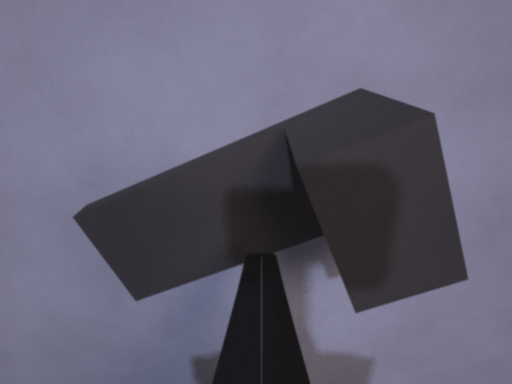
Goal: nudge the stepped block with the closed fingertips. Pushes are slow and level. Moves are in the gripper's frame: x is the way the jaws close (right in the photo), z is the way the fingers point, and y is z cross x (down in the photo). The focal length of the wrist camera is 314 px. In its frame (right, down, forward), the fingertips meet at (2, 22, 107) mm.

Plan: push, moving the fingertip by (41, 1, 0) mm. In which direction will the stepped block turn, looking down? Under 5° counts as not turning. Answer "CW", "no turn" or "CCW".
CCW
